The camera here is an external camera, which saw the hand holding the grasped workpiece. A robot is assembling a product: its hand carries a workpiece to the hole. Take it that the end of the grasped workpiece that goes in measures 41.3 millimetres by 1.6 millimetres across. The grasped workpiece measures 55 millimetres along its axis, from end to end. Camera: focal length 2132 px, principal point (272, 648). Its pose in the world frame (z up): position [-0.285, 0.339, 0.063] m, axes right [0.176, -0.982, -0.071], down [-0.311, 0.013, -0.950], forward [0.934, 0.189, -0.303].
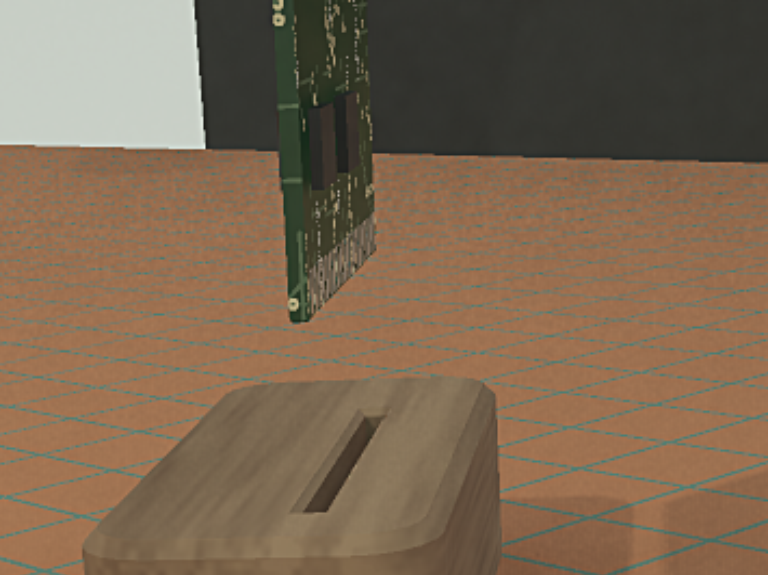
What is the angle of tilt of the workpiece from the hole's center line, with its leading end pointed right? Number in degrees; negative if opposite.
-0.9
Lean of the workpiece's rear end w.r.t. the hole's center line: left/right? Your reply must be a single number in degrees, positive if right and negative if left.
0.9
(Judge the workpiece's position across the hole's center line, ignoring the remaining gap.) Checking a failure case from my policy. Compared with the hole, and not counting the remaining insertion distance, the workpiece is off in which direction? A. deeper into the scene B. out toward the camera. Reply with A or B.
B
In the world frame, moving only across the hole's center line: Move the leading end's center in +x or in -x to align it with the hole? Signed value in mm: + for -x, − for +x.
-4.1
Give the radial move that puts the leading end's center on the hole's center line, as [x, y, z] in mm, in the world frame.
[4.1, 0.9, 0.0]
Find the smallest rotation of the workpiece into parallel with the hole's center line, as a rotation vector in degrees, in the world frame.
[-1, 0, 0]
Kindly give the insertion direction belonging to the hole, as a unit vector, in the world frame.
[0.00, 0.00, -1.00]
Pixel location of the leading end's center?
(337, 284)
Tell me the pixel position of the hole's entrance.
(345, 455)
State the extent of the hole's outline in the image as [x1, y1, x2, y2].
[297, 408, 385, 511]
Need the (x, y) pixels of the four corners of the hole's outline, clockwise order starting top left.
(364, 409), (385, 408), (322, 510), (297, 511)
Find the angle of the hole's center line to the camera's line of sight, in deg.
77.4
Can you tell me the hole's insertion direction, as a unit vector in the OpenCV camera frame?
[0.07, 0.95, 0.30]
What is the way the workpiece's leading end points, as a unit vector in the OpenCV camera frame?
[0.05, 0.95, 0.31]
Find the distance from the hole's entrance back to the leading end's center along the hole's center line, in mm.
16.6
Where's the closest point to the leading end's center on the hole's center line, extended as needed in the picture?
(334, 277)
